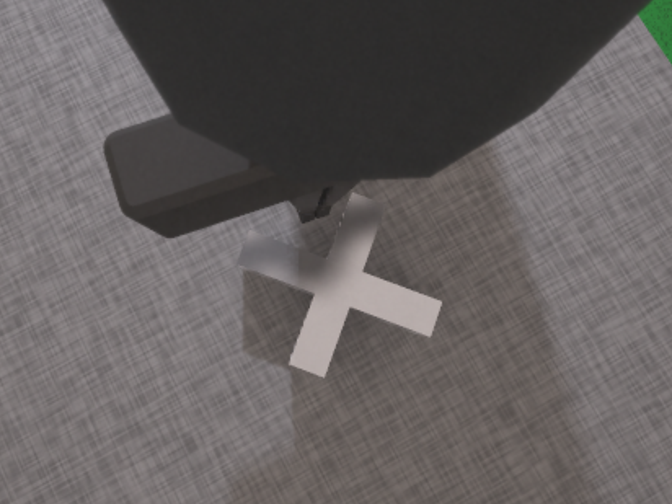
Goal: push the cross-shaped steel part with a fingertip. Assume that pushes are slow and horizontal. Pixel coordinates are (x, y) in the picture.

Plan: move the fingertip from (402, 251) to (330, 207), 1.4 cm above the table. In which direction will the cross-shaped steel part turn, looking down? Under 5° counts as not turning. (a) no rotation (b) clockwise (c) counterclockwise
c
